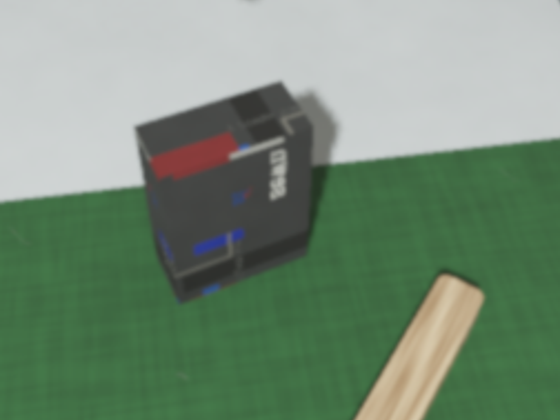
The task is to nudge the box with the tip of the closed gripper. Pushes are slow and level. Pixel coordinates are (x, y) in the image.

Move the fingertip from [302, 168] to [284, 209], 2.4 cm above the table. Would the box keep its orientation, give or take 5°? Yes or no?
No
